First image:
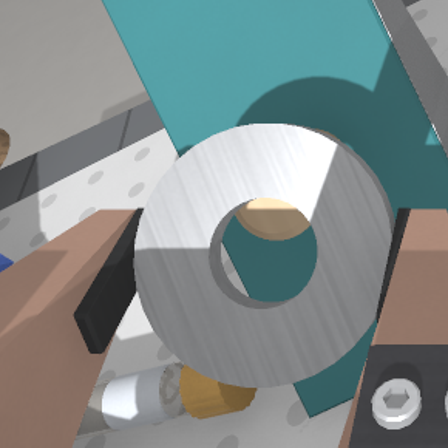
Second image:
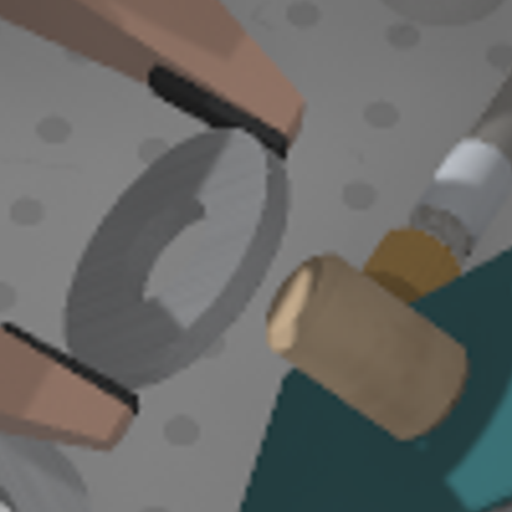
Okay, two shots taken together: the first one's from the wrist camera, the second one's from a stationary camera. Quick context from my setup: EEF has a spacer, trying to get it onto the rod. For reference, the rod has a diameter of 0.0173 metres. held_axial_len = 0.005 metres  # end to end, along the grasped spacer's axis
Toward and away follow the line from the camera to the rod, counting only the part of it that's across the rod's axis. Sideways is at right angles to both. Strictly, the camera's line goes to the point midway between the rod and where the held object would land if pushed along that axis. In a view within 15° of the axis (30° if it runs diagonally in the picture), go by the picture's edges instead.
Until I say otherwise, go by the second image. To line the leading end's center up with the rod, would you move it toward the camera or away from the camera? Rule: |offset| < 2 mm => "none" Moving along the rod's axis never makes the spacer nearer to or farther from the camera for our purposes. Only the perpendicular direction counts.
Toward

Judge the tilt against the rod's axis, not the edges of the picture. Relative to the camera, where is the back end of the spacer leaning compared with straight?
Toward the camera

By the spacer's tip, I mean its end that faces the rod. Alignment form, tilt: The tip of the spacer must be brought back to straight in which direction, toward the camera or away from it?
The tip must be brought back 10° toward the camera.
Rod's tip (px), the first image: (272, 199)
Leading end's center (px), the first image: (273, 248)
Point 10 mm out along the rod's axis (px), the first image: (253, 213)
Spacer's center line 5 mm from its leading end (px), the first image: (263, 252)
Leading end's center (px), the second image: (186, 267)
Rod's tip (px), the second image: (293, 294)
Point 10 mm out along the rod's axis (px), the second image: (243, 258)
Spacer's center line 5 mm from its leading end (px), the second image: (163, 249)
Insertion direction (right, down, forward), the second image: [0.78, 0.46, 0.43]
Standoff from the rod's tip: 15.5 mm
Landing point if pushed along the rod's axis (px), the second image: (264, 323)
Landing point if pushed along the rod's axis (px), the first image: (299, 222)

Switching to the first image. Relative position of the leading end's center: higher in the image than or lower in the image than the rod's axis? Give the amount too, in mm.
Lower, 4.4 mm

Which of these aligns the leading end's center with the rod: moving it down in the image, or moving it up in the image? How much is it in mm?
Up, 4.4 mm

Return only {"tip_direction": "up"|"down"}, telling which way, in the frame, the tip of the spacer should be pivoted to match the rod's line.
{"tip_direction": "up"}
